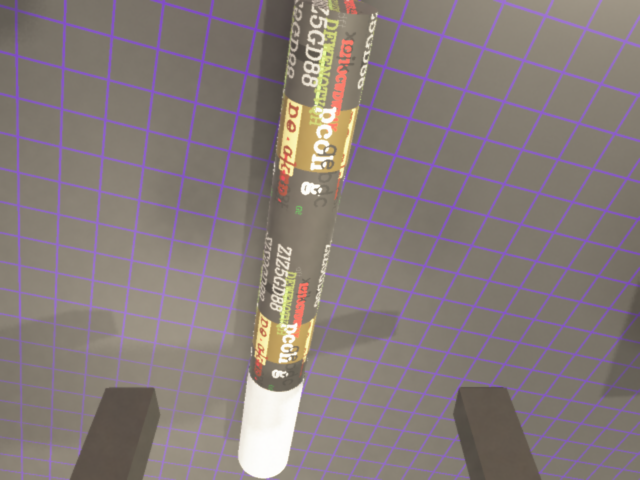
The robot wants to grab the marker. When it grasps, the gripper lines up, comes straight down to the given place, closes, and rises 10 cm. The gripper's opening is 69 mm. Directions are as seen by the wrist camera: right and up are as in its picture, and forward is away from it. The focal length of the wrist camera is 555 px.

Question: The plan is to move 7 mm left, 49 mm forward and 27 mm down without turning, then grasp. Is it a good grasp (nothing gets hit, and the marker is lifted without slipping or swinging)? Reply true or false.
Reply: true
